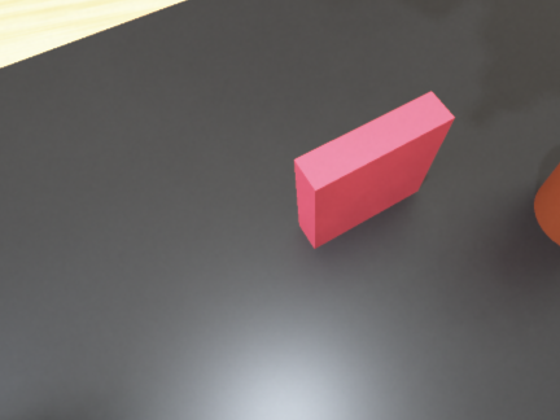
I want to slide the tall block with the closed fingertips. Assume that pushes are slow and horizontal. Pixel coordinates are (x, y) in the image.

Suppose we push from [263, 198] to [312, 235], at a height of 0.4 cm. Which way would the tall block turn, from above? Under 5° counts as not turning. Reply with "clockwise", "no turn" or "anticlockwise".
anticlockwise

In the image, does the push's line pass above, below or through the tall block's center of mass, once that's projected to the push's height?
Below it

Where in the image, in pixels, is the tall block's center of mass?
[367, 178]

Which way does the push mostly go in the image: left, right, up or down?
right
